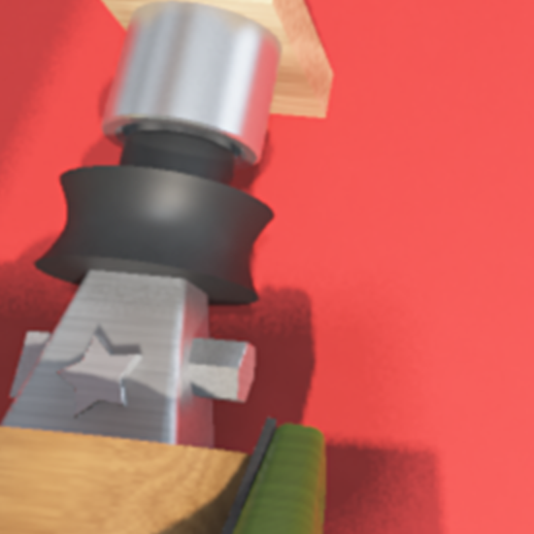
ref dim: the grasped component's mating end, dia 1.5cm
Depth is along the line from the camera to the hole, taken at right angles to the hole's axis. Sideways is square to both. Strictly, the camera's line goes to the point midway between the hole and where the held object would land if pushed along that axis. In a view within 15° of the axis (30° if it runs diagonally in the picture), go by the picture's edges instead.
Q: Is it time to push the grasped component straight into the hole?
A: Yes. It's lined up and straight, so slide it straight in.
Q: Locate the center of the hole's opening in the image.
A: (181, 146)
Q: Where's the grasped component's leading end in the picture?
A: (182, 148)
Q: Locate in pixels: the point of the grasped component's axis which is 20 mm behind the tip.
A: (147, 293)
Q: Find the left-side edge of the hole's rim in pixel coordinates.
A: (120, 134)
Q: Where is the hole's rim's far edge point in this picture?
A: (177, 162)
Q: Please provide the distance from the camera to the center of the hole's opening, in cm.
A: 14.1 cm
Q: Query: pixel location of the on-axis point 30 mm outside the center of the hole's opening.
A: (127, 370)
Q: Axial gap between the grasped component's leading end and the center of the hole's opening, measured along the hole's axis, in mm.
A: 0.2 mm
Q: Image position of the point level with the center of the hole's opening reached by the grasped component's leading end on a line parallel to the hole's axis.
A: (182, 147)
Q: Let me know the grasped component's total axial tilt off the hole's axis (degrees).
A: 0
